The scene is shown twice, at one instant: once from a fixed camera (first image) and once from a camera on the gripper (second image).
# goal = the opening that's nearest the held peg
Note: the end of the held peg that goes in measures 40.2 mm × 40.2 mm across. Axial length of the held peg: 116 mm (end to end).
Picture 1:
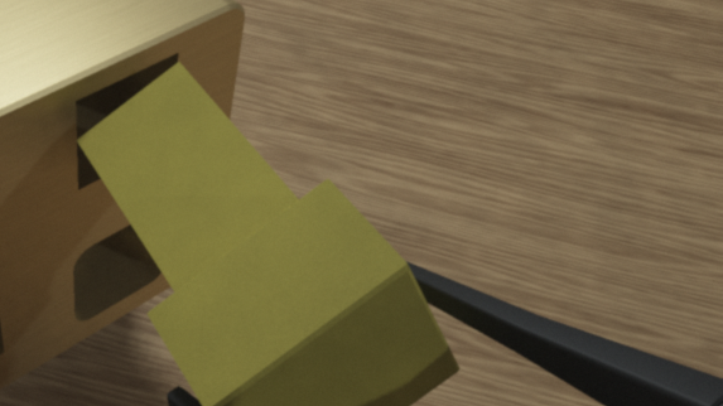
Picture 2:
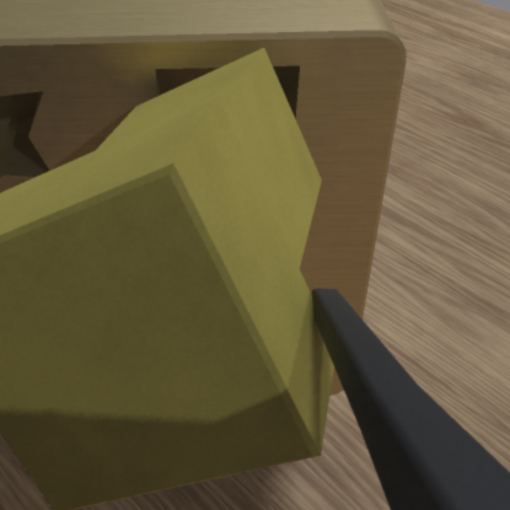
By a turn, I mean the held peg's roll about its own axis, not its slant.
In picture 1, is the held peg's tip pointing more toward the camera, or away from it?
Away
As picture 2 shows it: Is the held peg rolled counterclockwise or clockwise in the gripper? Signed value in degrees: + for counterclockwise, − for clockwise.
+28
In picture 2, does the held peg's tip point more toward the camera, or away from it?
Away
